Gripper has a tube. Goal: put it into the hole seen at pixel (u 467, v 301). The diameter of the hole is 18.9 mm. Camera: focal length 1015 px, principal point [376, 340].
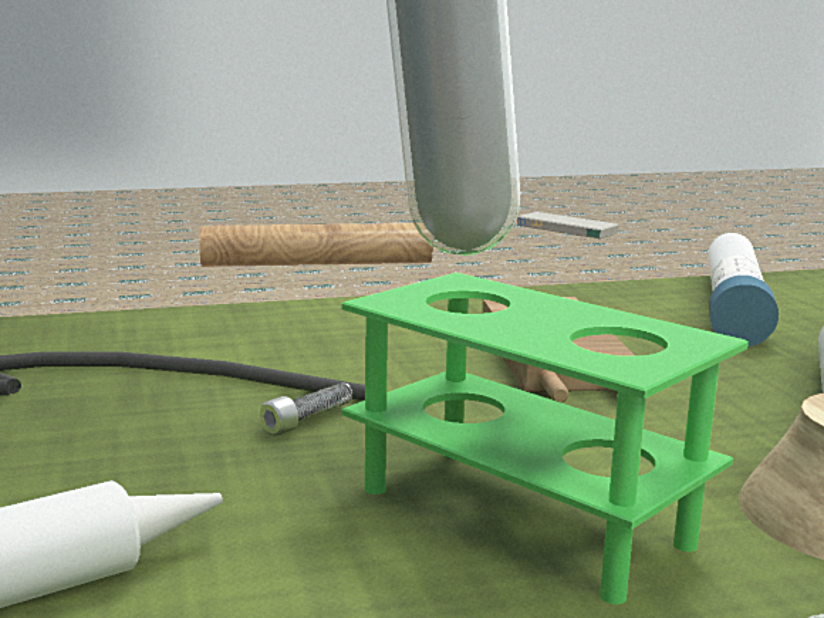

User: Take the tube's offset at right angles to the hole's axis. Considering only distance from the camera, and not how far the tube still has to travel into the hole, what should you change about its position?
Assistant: Move it farther from the camera
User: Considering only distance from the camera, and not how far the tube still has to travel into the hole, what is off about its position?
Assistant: It is too close to the camera
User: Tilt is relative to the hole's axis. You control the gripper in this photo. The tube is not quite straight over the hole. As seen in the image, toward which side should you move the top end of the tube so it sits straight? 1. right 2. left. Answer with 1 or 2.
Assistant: 1
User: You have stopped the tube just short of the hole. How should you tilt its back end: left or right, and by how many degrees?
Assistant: Right, 7°
